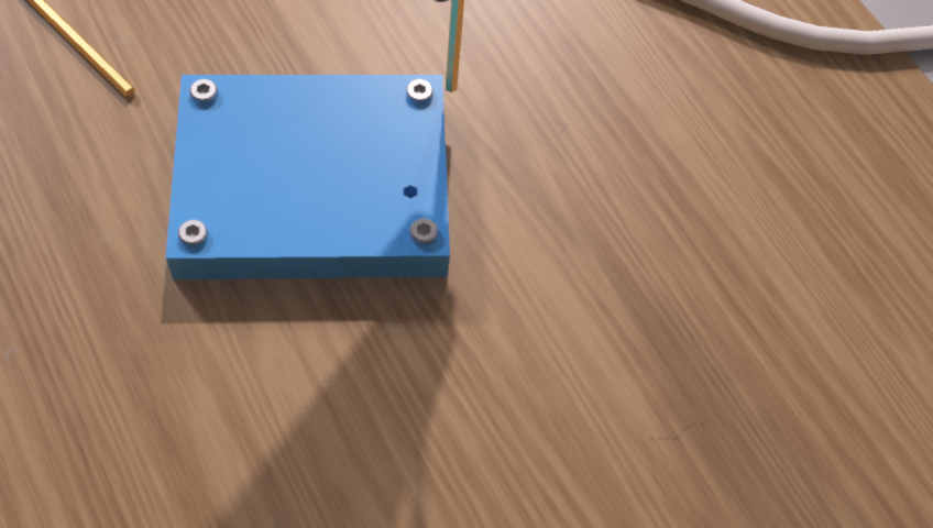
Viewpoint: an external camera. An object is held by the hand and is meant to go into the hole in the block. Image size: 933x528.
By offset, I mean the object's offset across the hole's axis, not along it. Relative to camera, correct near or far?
Near
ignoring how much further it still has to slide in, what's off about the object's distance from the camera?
it's too far
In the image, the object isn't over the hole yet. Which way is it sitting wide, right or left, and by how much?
Right, 7.9 mm
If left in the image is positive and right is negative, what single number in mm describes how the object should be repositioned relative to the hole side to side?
+7.9 mm
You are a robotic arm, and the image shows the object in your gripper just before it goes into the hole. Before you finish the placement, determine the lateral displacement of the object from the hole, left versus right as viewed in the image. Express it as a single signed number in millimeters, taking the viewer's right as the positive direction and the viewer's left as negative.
+7.9 mm
